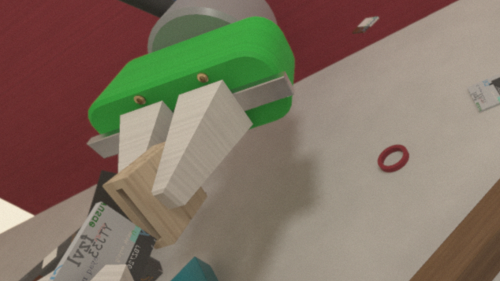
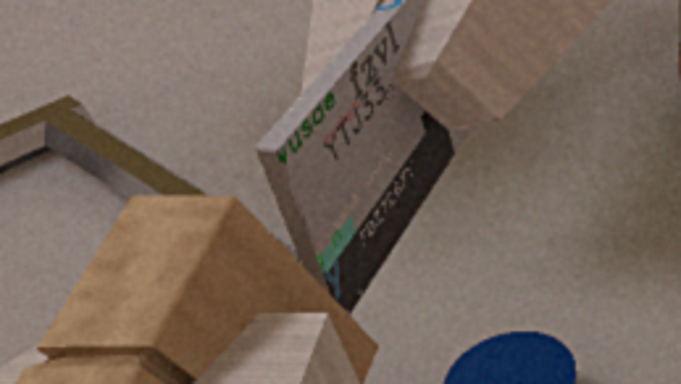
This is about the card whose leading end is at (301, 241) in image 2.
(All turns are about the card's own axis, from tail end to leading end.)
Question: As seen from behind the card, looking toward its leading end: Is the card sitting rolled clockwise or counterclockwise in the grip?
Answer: counterclockwise

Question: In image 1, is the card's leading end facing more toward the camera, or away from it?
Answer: away

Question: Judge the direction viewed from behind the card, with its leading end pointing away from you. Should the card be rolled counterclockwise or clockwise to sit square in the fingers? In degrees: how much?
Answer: 23° clockwise

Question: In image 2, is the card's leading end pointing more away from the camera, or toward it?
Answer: toward
